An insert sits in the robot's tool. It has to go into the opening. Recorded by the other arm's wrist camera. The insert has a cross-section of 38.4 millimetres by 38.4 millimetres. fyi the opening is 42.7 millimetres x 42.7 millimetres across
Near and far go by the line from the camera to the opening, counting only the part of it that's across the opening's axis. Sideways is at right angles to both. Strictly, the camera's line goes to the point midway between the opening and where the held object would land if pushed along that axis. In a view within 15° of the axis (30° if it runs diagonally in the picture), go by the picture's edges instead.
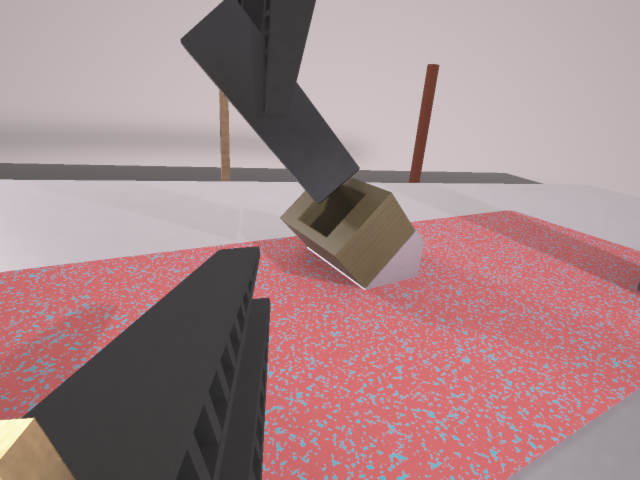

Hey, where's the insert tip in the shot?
[332, 181]
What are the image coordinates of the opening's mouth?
[330, 206]
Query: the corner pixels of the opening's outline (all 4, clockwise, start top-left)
[333, 180], [365, 193], [326, 236], [298, 218]
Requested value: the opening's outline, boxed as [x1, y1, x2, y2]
[298, 180, 365, 236]
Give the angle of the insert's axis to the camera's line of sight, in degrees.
71°
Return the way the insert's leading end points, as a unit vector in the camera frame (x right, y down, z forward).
[0.60, 0.67, 0.43]
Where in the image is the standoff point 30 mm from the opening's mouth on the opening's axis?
[308, 179]
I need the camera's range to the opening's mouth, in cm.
28.1 cm
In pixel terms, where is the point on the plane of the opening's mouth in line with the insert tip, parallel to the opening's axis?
[341, 194]
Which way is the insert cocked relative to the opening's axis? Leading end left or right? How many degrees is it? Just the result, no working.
Right, 1°
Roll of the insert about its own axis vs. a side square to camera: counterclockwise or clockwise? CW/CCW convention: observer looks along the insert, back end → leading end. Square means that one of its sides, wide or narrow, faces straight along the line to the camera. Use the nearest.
Counterclockwise
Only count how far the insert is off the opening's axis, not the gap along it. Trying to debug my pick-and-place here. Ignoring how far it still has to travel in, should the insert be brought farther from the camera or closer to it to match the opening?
Closer
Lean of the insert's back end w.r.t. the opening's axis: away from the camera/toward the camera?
Away
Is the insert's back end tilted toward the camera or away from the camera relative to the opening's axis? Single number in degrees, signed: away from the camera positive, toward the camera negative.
+13
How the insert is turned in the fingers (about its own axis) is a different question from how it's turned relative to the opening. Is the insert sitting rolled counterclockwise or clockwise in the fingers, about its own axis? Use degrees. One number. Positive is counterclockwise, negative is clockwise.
-9
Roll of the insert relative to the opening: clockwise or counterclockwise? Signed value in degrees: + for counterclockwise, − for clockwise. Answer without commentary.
-11
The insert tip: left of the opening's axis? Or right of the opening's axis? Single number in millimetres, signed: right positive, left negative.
+12.6
